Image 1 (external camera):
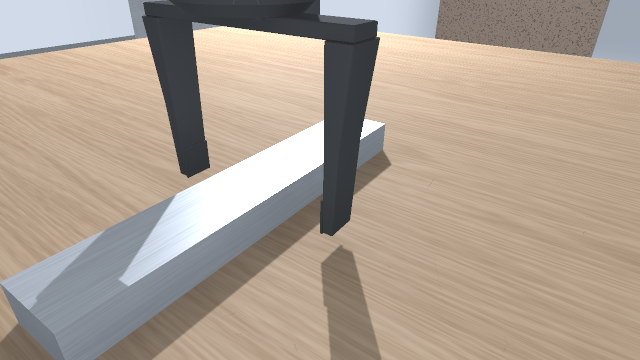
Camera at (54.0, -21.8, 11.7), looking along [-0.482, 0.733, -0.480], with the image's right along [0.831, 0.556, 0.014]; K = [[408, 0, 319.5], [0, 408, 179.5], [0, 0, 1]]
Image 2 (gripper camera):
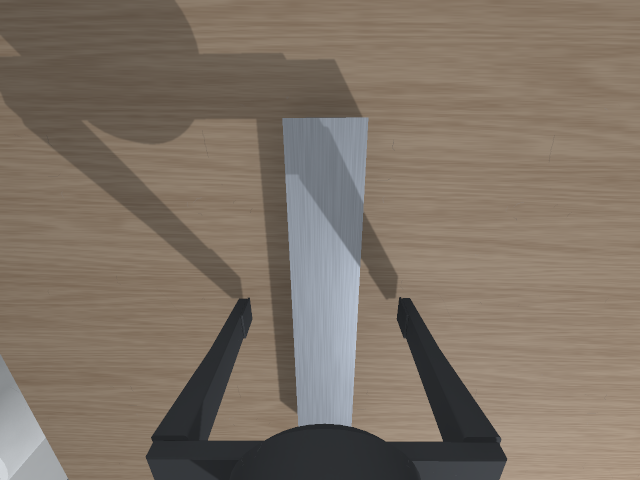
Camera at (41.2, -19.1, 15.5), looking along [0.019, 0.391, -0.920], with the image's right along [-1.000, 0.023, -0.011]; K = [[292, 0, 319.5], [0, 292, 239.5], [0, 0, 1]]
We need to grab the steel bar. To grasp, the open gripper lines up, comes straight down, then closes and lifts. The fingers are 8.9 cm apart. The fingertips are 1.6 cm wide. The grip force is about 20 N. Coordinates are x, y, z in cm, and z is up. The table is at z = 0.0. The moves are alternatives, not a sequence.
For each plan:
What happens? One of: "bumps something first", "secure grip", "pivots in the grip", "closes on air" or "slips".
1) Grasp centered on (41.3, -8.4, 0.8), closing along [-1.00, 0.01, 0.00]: secure grip
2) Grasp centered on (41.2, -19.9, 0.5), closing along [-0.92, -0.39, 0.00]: slips
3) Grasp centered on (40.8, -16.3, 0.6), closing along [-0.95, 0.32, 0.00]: pivots in the grip
